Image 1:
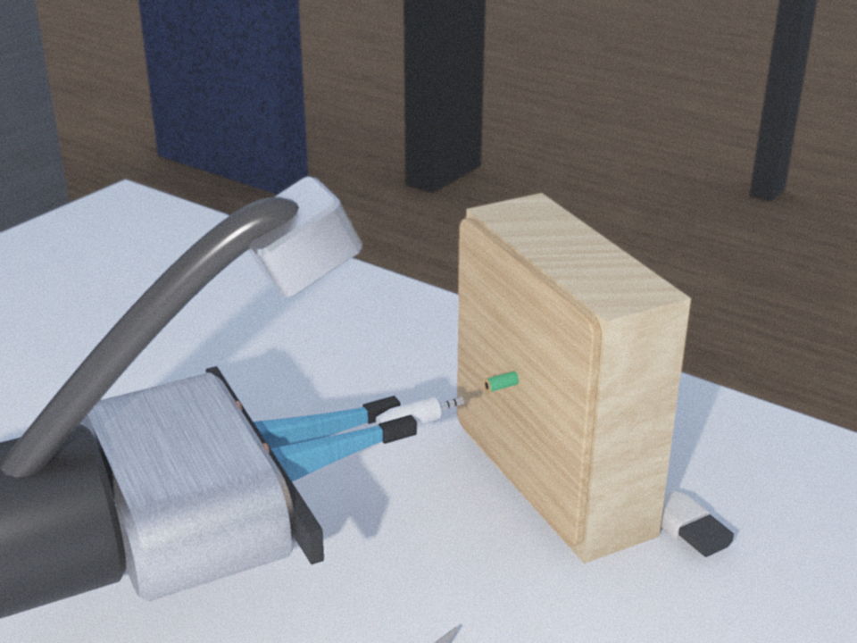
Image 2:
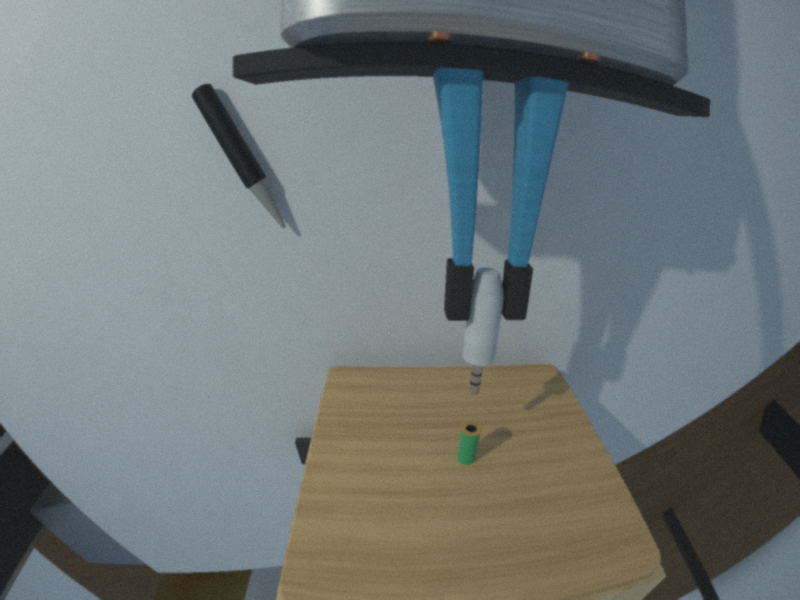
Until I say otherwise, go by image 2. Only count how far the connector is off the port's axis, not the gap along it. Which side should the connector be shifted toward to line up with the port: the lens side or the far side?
the lens side

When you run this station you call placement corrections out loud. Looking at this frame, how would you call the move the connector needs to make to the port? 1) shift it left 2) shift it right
2
